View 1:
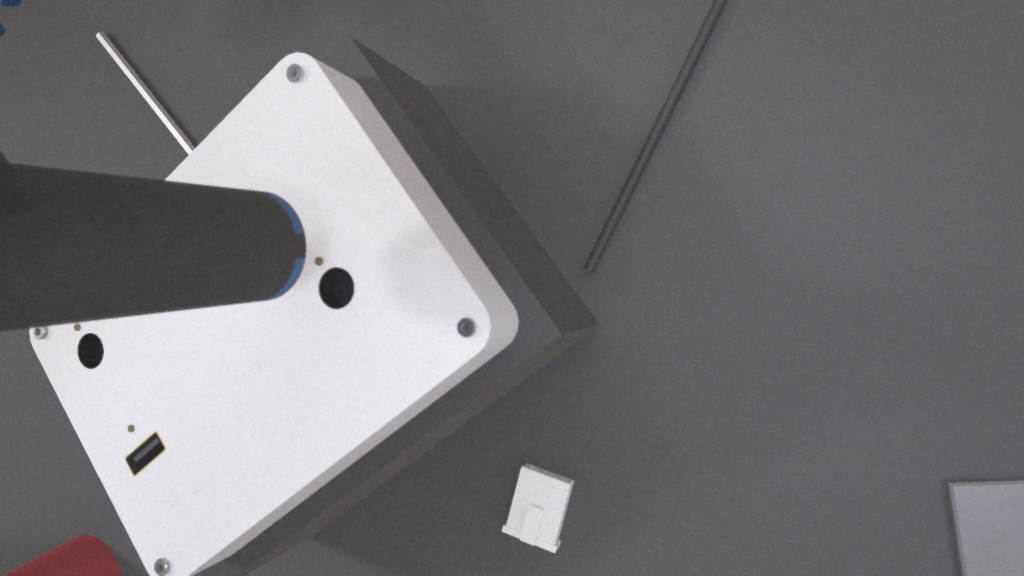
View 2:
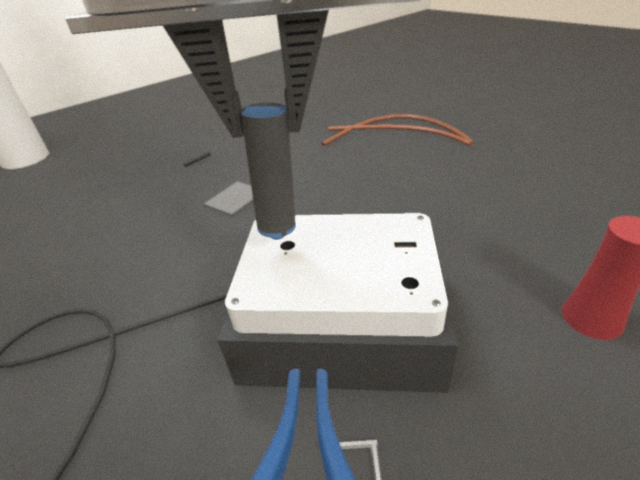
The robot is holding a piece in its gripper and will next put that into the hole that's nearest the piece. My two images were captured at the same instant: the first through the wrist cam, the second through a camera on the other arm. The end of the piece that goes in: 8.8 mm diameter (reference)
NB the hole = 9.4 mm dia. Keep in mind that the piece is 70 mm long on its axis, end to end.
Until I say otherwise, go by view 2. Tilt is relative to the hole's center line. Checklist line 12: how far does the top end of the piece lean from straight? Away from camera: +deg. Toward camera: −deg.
2°
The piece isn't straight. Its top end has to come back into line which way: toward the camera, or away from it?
toward
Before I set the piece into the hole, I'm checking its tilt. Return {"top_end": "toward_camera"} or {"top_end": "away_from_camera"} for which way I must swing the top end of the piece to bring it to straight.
{"top_end": "toward_camera"}
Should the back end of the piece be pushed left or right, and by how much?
Left, 4°
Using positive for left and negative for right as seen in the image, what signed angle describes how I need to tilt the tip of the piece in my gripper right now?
-4°
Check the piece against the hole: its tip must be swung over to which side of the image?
Right
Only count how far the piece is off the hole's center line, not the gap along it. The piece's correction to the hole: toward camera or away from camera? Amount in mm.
Away from camera, 7.7 mm.
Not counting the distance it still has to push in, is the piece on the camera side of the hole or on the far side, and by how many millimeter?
On the camera side, 7.7 mm.
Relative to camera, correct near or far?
Far
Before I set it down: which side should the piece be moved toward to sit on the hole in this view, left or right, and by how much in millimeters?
Right, 4.7 millimeters
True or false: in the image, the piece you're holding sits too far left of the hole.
True
